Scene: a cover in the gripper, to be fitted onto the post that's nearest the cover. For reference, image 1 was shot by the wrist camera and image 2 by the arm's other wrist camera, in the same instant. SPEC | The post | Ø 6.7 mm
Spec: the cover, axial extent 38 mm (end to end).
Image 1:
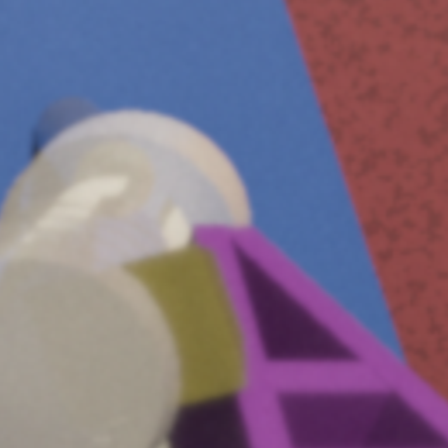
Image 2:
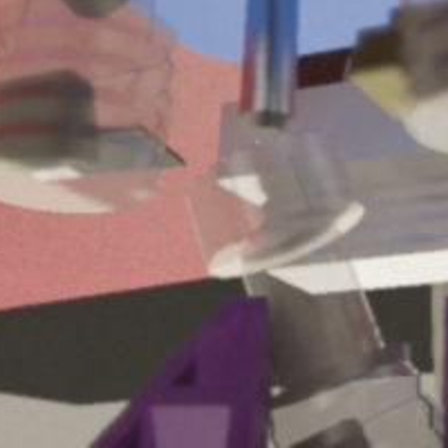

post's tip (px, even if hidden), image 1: (118, 185)
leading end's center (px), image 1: (132, 222)
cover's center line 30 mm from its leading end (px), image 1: (60, 339)
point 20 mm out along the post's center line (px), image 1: (182, 257)
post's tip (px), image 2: (266, 132)
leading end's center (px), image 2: (261, 168)
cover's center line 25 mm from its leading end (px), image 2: (340, 391)
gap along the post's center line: 4.9 mm
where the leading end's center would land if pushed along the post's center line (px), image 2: (264, 127)
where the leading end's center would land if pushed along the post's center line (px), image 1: (118, 206)
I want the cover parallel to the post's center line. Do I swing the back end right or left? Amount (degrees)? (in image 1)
right, 21.7°
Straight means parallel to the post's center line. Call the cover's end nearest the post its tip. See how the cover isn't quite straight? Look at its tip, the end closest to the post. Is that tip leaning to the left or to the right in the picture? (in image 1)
Right
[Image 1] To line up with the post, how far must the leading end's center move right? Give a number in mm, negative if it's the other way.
-0.1
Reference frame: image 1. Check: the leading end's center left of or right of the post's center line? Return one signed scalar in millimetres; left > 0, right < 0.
-0.1
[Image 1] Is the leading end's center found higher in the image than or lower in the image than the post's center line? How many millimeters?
lower, 1.8 mm
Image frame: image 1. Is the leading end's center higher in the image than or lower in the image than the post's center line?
lower
